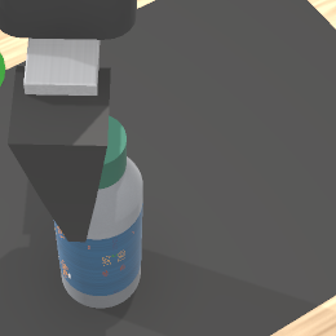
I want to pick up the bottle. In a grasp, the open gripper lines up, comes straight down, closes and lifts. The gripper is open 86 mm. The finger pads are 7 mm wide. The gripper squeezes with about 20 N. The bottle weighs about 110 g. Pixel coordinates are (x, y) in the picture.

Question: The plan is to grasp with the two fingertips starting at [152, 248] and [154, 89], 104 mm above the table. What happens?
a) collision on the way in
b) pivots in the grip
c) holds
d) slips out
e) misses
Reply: e
